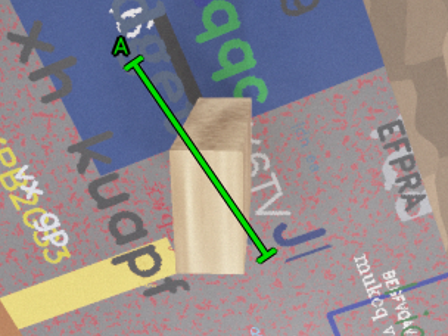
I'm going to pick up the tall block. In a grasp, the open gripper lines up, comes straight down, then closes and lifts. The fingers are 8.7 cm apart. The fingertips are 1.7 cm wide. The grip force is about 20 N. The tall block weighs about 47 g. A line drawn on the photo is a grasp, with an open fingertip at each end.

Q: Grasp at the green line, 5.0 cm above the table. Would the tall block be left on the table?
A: No
